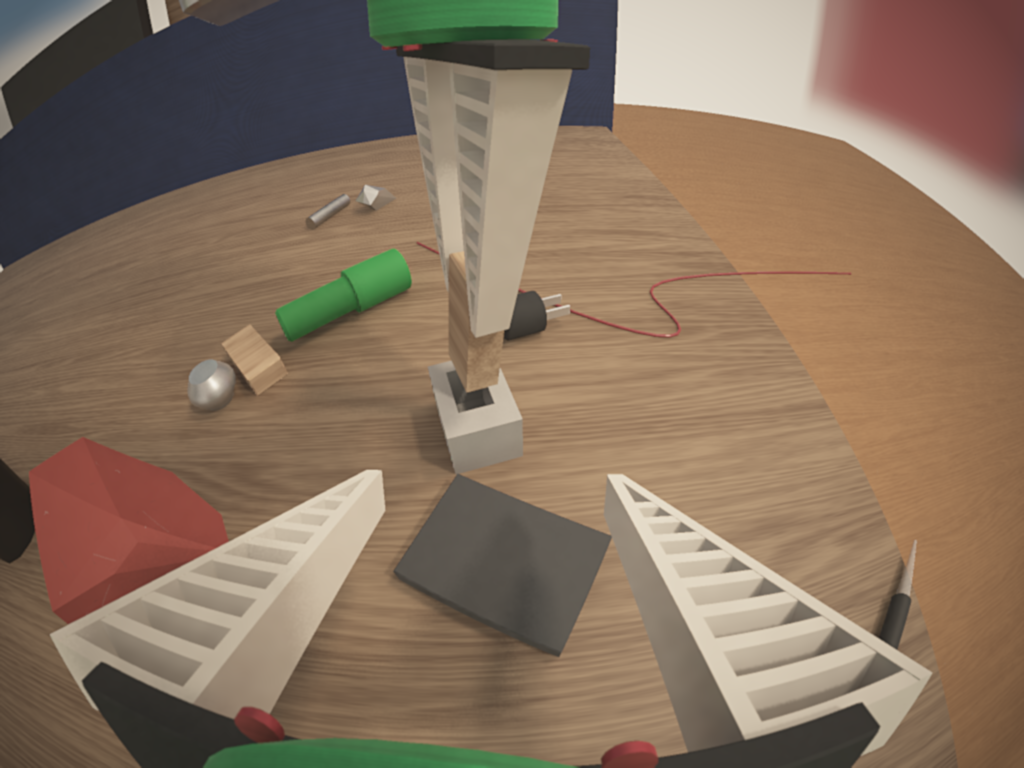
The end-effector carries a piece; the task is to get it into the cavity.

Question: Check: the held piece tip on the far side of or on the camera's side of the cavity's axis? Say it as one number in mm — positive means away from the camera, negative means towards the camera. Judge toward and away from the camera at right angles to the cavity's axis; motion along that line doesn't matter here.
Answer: 3.4
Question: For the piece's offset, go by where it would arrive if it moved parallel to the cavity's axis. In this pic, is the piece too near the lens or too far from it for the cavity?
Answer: Too far
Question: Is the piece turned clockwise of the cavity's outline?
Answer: No.
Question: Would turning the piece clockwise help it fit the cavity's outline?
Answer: Yes.
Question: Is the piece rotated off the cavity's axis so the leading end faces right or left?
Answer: Left
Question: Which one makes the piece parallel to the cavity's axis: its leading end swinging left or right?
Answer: Right
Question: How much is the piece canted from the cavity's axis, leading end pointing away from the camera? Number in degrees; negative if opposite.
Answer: 2
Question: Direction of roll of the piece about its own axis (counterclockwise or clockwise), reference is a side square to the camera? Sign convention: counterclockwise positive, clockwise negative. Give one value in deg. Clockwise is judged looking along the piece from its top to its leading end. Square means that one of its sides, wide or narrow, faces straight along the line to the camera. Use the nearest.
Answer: 23
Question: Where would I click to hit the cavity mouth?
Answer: (469, 387)
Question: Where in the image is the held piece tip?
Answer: (472, 370)
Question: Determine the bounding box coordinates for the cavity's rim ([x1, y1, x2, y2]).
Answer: [445, 364, 494, 413]
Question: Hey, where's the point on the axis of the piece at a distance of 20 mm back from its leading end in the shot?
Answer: (474, 338)
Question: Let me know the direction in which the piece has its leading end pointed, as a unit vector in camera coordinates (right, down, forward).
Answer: [-0.09, 0.66, 0.74]
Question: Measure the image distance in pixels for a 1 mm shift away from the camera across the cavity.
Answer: 1.5
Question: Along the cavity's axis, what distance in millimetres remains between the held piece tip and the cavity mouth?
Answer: 7.9 mm
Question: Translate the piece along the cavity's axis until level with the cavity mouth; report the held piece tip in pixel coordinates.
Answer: (473, 381)
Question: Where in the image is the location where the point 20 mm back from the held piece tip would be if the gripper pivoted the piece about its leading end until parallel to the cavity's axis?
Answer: (468, 338)
